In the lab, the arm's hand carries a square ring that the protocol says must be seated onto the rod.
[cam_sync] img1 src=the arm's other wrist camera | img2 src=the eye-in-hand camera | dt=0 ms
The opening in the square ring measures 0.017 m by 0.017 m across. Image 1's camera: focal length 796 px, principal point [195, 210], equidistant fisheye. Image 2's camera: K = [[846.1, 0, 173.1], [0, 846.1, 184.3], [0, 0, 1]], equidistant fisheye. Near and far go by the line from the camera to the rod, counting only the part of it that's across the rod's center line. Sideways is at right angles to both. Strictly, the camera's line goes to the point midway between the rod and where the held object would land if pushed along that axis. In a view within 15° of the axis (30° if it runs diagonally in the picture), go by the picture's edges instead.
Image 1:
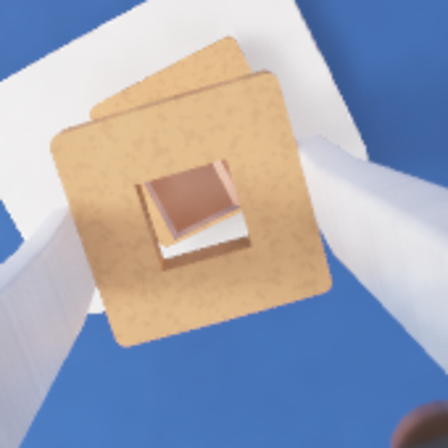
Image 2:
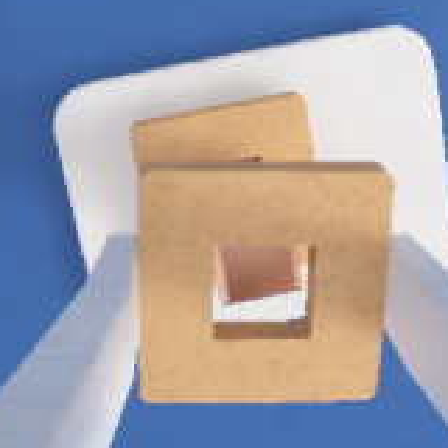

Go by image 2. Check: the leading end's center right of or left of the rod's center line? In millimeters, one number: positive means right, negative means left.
-0.5
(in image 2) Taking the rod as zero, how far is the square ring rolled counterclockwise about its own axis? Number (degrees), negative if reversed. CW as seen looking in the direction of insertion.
-11
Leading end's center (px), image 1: [193, 205]
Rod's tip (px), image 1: [190, 190]
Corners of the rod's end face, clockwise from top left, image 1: [146, 177], [204, 148], [234, 204], [177, 232]
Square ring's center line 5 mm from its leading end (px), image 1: [193, 212]
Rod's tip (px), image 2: [257, 262]
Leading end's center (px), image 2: [259, 277]
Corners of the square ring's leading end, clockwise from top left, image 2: [138, 160], [384, 160], [366, 379], [141, 383]
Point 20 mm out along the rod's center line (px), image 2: [272, 303]
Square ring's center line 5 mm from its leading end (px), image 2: [262, 287]
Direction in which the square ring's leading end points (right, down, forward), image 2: [0.00, -0.26, 0.97]
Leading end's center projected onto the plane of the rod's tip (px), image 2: [253, 259]
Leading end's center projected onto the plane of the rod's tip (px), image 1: [195, 193]
